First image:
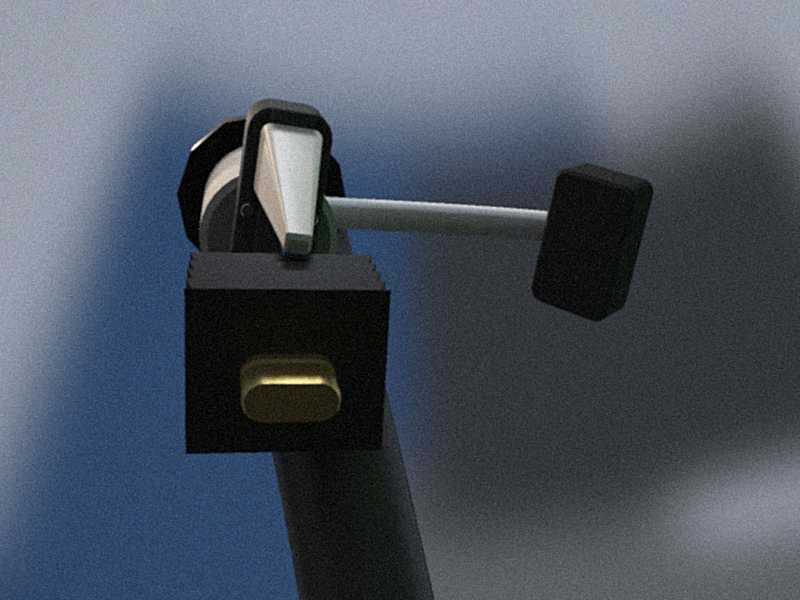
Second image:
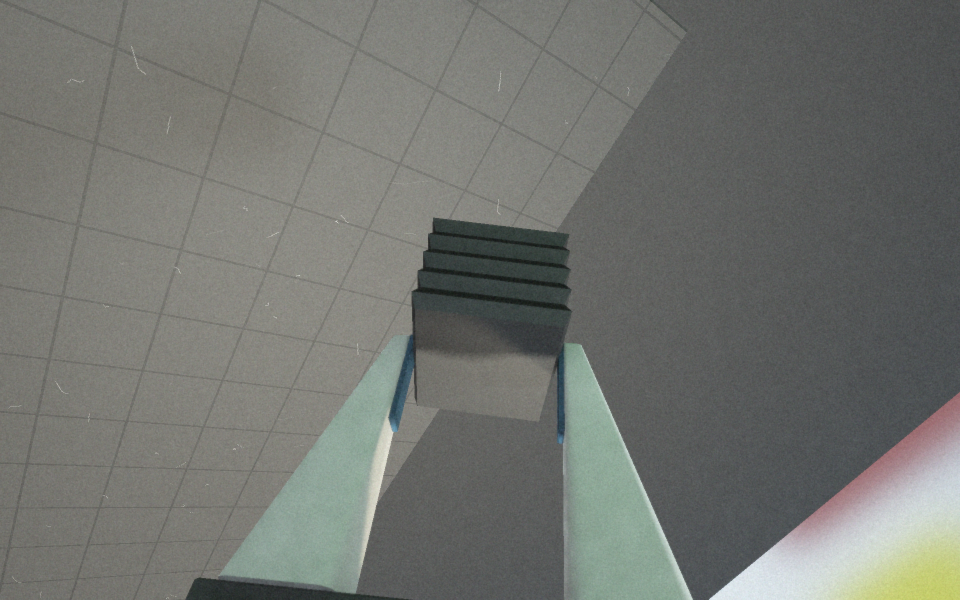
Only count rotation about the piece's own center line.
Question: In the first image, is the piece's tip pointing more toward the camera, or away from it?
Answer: Toward
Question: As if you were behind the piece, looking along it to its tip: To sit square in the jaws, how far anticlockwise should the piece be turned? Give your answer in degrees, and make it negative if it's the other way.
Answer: 7
